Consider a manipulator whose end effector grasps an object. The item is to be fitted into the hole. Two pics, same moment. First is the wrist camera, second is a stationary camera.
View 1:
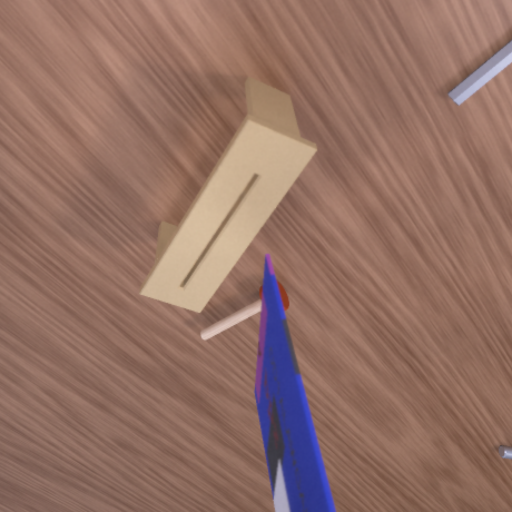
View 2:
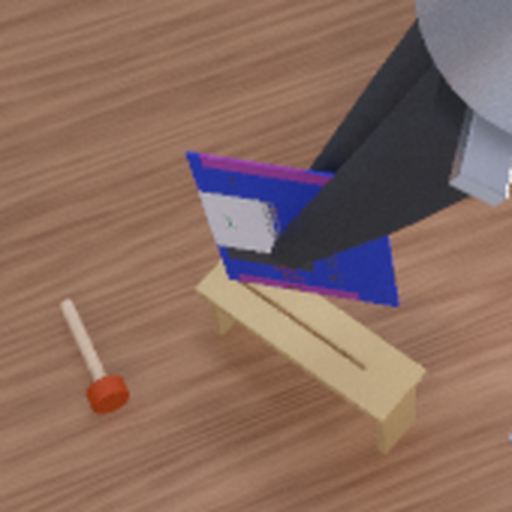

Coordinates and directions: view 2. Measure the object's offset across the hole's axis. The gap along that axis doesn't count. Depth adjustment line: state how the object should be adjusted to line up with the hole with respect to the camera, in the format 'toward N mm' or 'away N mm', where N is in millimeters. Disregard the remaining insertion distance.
away 13 mm
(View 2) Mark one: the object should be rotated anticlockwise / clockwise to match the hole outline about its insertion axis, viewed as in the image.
clockwise
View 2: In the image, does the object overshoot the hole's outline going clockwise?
No.
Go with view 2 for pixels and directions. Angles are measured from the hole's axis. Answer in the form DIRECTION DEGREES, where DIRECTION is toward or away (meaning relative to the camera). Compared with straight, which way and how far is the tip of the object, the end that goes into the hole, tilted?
away 5
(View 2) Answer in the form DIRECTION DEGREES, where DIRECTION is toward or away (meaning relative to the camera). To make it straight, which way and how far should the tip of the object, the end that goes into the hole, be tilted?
toward 5
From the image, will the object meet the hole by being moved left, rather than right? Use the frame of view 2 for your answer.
Yes
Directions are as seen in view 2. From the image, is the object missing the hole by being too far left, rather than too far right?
No
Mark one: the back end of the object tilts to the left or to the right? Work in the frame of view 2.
left
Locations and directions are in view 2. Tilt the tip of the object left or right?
Left
